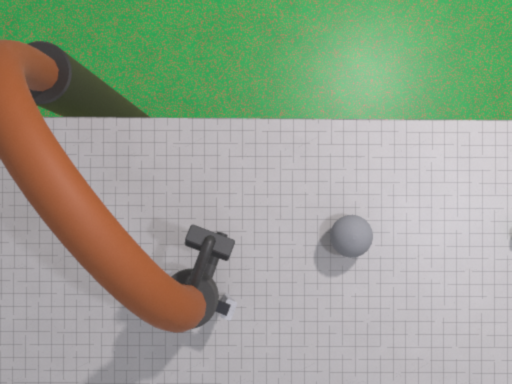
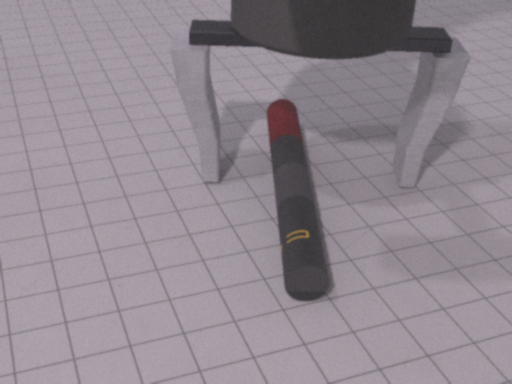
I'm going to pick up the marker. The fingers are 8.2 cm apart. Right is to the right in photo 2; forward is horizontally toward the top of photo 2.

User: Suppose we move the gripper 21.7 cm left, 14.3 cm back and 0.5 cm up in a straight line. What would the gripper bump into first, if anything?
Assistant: The marker
